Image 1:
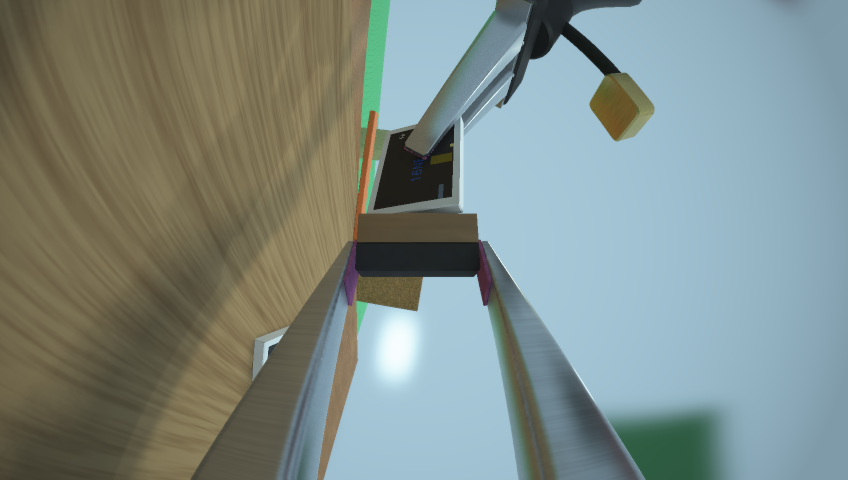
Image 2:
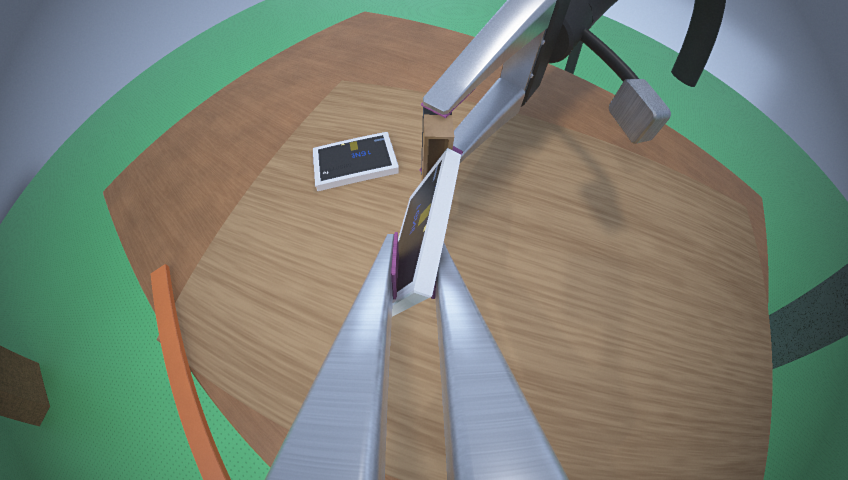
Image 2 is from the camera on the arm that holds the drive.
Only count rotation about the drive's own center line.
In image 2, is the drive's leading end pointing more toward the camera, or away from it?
Away
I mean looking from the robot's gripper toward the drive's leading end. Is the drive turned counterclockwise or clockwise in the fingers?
Clockwise
